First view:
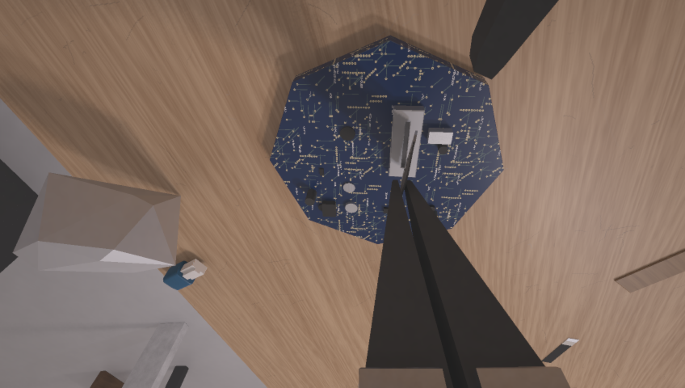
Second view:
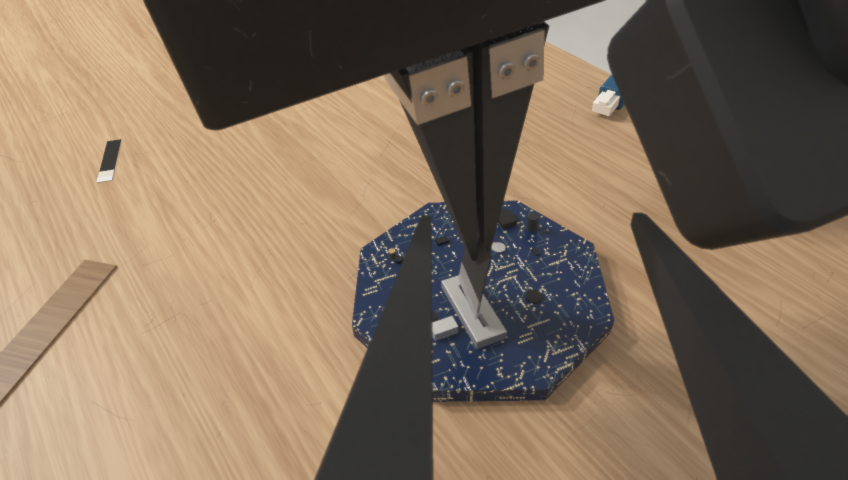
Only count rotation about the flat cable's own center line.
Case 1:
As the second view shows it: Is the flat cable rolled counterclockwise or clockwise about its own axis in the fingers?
clockwise

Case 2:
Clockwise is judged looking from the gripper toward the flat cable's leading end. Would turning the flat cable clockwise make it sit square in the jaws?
no

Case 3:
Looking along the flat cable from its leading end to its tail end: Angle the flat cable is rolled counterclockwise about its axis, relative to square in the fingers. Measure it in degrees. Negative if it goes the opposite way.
+8

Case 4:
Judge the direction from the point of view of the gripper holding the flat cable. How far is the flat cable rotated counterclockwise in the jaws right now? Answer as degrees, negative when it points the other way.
-8
